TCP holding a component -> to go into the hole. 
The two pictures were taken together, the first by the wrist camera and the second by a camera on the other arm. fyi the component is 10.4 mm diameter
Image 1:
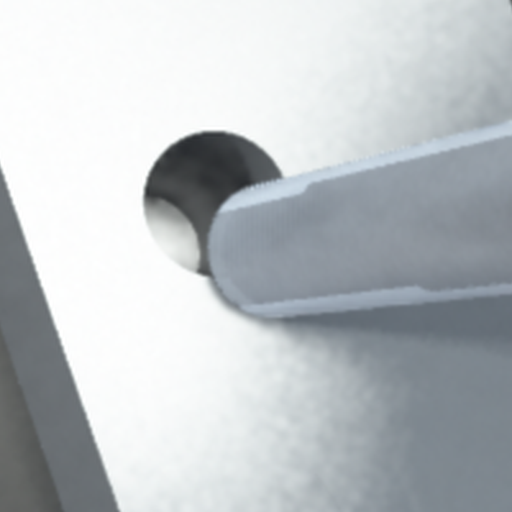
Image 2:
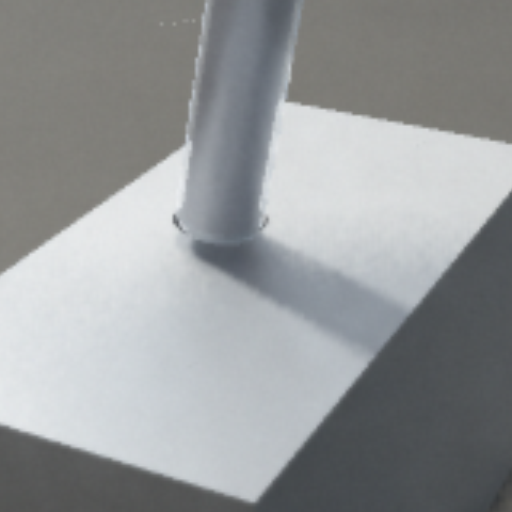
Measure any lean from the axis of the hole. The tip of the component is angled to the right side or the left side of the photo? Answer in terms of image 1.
It is angled to the left side.
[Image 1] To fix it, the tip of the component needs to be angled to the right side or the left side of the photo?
It needs to be angled to the right side.
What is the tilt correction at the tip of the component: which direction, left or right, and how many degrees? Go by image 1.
Right, 11°
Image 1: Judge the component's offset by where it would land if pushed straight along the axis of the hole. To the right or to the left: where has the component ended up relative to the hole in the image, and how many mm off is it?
To the right, 3.5 mm
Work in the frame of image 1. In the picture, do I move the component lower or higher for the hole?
Move it higher in the picture.
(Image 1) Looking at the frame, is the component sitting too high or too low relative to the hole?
Too low
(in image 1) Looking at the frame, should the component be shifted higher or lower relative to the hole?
Higher
